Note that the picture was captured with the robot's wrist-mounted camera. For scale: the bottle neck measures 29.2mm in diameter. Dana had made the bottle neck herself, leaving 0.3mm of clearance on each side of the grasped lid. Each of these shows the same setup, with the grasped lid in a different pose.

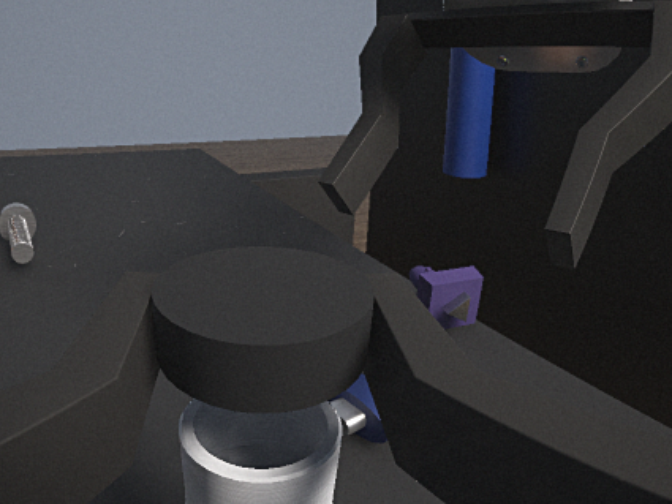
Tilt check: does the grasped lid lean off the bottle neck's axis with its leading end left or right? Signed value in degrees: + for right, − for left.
0
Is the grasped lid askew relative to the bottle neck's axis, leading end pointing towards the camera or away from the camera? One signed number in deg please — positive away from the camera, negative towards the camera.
0
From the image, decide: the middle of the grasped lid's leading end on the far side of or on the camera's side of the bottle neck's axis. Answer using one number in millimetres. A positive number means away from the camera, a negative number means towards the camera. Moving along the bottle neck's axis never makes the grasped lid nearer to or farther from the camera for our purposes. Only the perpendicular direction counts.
0.0

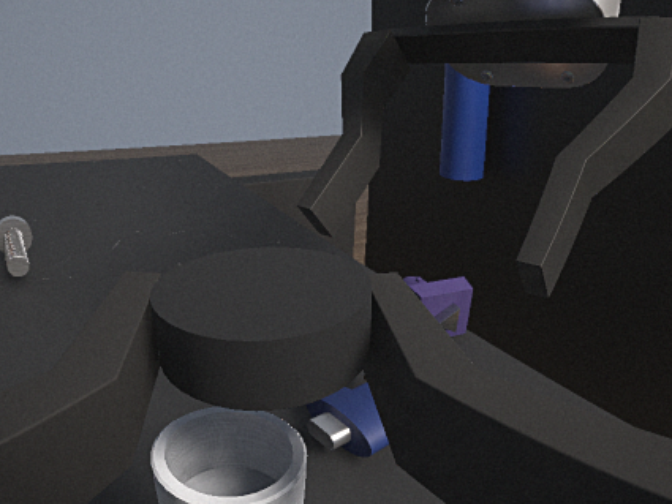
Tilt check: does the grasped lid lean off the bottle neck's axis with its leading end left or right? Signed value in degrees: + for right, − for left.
3
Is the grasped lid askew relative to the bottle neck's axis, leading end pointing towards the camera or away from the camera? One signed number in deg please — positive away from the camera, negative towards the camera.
-1
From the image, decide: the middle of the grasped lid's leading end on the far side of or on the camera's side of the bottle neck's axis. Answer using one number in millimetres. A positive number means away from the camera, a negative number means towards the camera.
-0.3

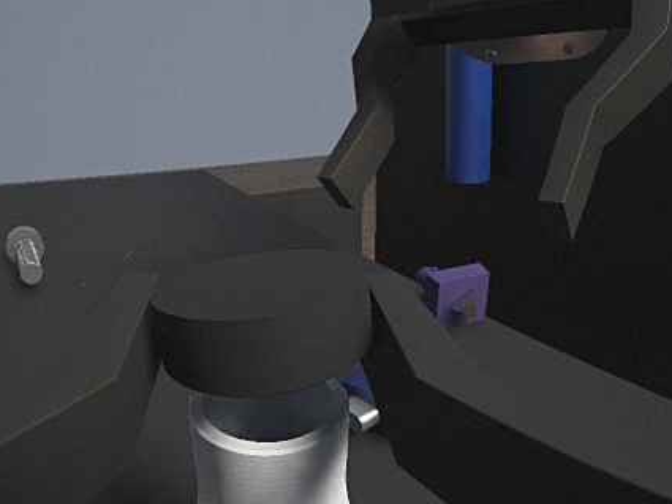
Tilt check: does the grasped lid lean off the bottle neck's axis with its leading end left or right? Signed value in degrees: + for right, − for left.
6
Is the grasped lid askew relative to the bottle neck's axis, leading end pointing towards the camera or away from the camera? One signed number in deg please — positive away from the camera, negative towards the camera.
-5
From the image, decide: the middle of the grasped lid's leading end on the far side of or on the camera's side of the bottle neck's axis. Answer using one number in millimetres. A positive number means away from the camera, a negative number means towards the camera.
-3.8
